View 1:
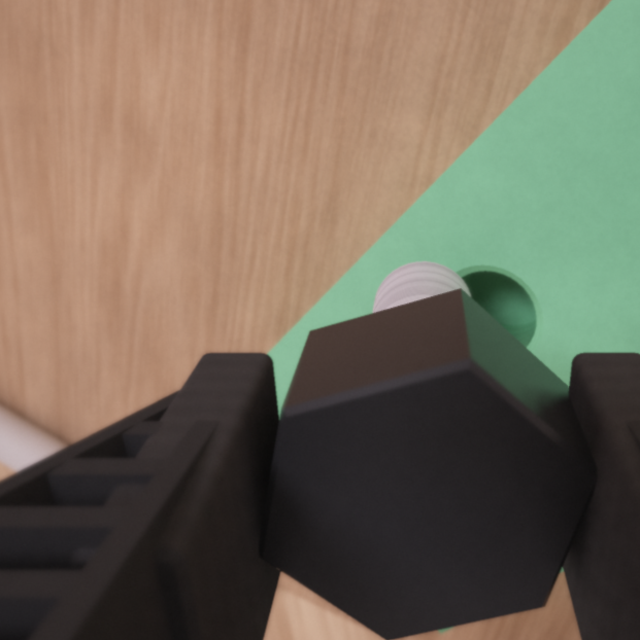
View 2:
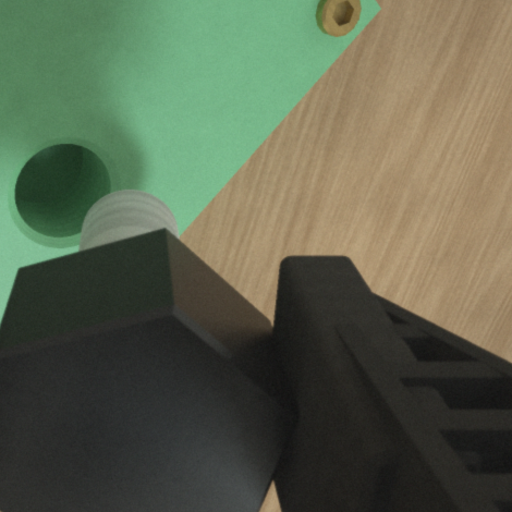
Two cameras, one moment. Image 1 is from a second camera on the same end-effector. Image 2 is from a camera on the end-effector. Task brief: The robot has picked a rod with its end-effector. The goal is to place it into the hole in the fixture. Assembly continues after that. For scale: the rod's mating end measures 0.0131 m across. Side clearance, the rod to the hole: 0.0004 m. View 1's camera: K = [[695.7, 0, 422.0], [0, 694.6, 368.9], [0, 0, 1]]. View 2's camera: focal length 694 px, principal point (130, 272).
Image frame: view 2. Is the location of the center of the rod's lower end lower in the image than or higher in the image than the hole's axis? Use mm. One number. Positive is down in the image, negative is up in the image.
3.8

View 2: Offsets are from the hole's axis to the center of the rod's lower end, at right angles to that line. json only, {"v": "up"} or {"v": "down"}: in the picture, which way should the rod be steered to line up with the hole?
{"v": "up"}

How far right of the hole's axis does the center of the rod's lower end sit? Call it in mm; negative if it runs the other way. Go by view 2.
6.7

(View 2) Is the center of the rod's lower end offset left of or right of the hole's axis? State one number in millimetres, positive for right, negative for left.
6.7

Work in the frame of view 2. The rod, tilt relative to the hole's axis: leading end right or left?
Right

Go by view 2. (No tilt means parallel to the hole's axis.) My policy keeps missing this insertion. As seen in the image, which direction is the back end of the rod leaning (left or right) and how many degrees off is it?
Left, 19 degrees

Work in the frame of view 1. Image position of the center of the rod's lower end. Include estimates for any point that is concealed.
(423, 308)

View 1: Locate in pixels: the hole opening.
(486, 320)

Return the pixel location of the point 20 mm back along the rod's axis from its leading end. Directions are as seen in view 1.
(423, 378)

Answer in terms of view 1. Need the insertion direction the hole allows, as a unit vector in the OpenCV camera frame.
[0.33, -0.42, 0.85]

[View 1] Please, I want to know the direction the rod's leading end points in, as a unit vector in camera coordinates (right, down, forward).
[0.00, -0.45, 0.89]

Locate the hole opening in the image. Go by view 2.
(65, 194)

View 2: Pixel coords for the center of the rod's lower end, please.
(129, 235)

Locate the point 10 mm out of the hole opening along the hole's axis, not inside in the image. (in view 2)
(85, 221)

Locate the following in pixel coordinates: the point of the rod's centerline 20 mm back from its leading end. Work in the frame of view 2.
(129, 308)

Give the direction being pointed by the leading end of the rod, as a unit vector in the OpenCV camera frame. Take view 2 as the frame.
[0.00, -0.45, 0.89]

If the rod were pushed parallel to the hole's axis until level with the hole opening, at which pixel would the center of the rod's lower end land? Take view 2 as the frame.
(111, 214)

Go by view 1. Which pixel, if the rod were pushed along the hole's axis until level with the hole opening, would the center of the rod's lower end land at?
(441, 289)

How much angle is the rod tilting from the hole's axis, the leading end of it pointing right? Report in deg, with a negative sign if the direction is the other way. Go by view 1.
-19

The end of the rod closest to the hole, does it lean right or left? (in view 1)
It leans left.
